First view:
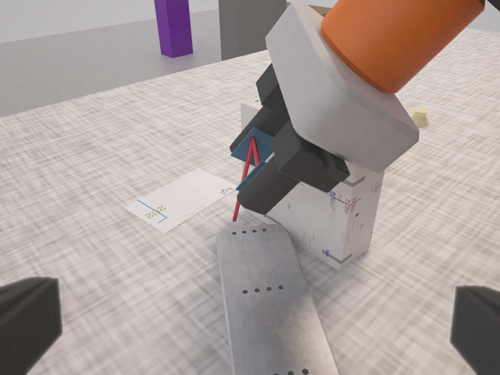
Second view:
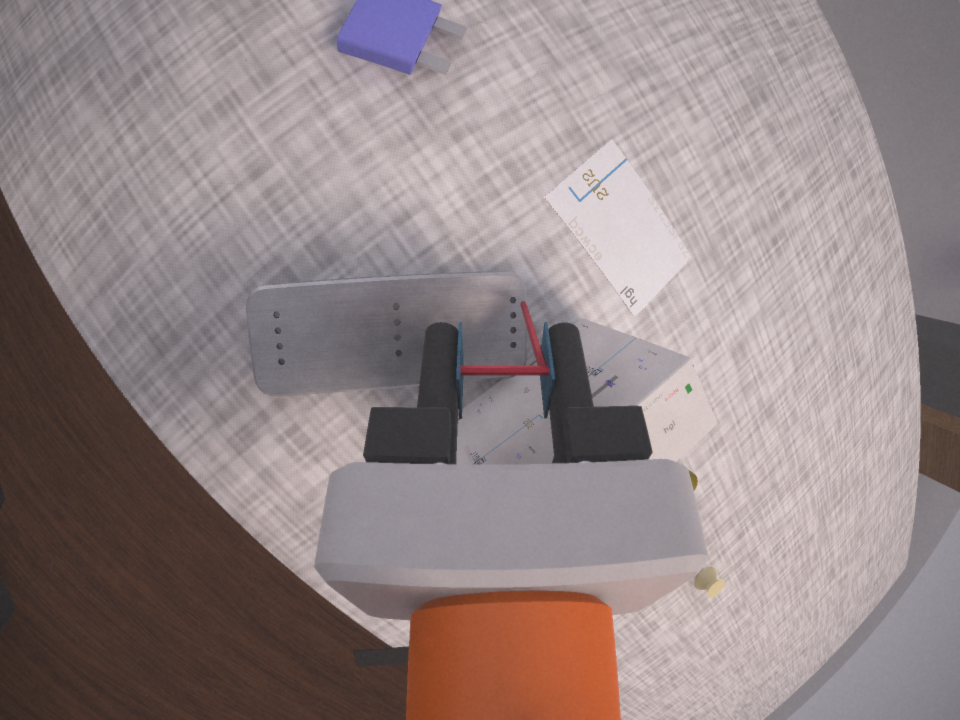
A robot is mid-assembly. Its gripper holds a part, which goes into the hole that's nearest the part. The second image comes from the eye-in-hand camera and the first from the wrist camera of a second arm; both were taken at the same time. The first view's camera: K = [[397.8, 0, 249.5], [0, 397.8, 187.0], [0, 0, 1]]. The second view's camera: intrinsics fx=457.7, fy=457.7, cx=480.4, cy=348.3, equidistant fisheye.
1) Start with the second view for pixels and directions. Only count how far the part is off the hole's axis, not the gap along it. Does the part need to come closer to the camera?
Yes.
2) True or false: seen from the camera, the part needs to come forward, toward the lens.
True
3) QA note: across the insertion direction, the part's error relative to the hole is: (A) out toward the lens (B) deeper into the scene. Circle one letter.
B
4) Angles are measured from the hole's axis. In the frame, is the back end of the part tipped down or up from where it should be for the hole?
down
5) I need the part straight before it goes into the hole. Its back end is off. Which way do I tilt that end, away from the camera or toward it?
Away from the camera.
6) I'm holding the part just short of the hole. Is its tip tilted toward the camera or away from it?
Away from the camera.
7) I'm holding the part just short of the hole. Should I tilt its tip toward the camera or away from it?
Toward the camera.
